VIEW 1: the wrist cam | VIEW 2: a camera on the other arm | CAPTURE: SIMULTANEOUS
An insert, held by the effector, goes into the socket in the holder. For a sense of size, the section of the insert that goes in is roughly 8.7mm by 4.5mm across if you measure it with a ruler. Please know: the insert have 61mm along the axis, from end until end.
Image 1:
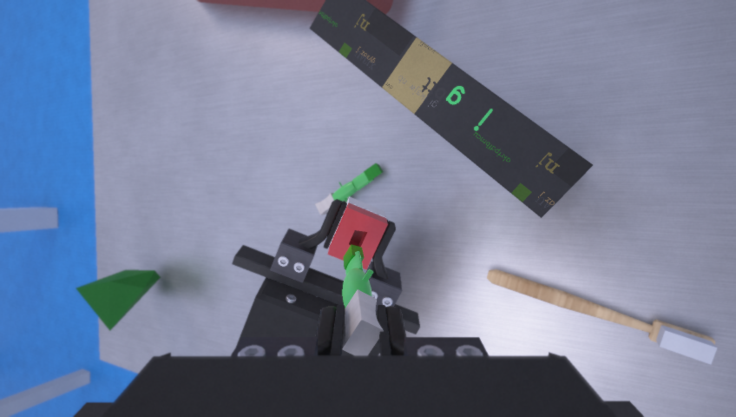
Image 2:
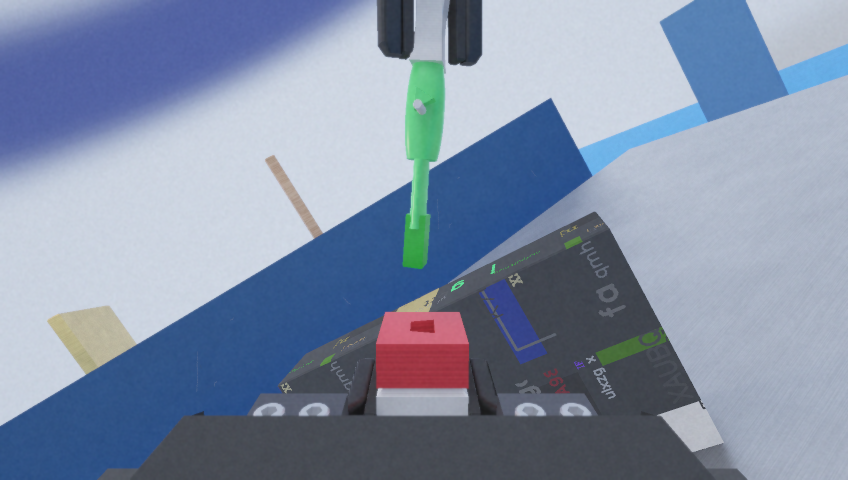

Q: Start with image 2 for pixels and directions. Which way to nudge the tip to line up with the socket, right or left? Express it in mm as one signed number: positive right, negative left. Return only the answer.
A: 1.8
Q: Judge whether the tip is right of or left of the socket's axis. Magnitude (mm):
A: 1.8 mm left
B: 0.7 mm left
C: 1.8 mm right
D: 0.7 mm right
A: A
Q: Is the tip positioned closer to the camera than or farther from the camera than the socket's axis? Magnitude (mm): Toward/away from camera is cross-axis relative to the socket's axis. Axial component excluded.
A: 1.5 mm closer
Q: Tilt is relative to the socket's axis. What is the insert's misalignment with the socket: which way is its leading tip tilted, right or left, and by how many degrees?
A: Left, 4 degrees
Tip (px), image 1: (351, 253)
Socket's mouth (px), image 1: (357, 239)
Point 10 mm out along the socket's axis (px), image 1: (357, 247)
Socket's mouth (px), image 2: (422, 326)
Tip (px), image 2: (414, 265)
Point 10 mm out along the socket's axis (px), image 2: (422, 284)
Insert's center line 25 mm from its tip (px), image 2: (422, 154)
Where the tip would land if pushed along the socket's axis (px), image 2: (414, 328)
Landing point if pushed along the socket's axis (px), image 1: (352, 241)
